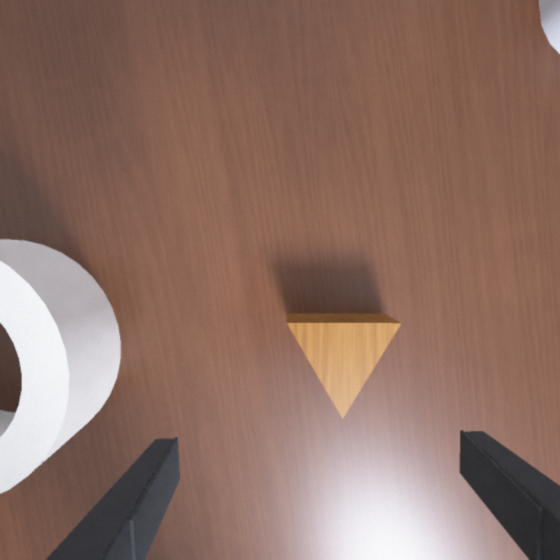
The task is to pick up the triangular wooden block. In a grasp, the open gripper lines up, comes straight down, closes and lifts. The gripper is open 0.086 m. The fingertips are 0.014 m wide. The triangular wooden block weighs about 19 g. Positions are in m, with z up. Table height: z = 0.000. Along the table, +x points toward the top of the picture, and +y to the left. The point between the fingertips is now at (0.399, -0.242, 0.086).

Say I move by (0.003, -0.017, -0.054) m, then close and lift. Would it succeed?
No.

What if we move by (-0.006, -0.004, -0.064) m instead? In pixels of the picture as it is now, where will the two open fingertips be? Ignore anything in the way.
(225, 394) and (402, 390)

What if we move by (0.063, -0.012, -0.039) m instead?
(232, 251) and (446, 245)
